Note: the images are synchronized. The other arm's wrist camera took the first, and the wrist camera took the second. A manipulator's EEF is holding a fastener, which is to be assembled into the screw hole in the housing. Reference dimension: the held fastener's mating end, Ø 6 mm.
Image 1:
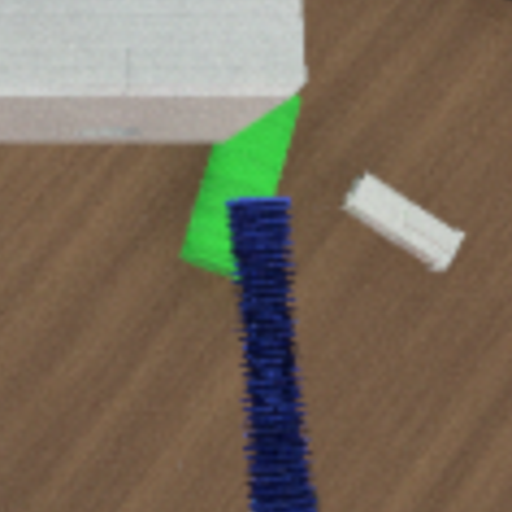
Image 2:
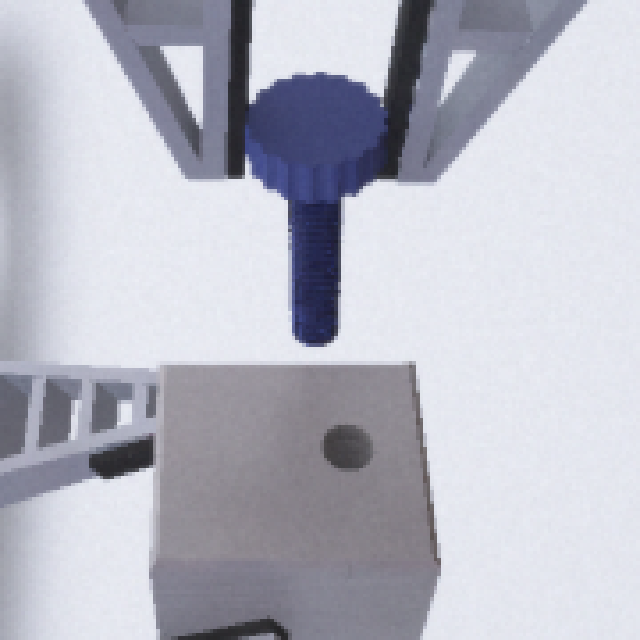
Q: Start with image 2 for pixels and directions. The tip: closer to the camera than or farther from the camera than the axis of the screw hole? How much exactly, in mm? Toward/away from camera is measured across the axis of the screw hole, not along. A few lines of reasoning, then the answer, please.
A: Image 2: tip at [315, 329], screw hole at [347, 447]
Image 1: tip at [257, 199], screw hole at [108, 131]
Let g be the gap along the axis, d the offset away from image 2's camera, and s the offset to the right in image 2
s ≈ -5.3 mm
In image 2 it looks 13.3 mm out along the axis: 0.51 g + 0.86 d + 0.03 s = 13.3
In image 1 it looks 6.0 mm out along the axis: 0.99 g + 0.03 d + 0.11 s = 6.0
Solving: g = 6.3 mm, d = 11.9 mm
Final answer: farther, 11.9 mm
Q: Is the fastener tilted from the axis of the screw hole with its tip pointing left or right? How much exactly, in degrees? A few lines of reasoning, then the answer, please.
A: Tip at [315, 329]
30 mm back along its center line: [315, 148]
If it were straight, that would be at [328, 154]
The difference has a component of 13.7 px left
At about 9.77 px/mm, that's 13.7 / 9.77 = 1.4 mm
Its tail end leans asin(1.4 / 30) = 3° that way, so its tip points right
Final answer: right, 3°
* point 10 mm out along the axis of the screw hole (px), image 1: [110, 243]
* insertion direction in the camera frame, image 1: [0.00, -0.98, 0.20]
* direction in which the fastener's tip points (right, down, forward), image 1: [-0.04, -0.97, 0.24]
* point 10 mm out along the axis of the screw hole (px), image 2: [353, 401]
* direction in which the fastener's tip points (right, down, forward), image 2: [0.06, 0.68, 0.73]
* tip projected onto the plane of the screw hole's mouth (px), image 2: [312, 359]
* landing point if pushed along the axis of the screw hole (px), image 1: [254, 127]
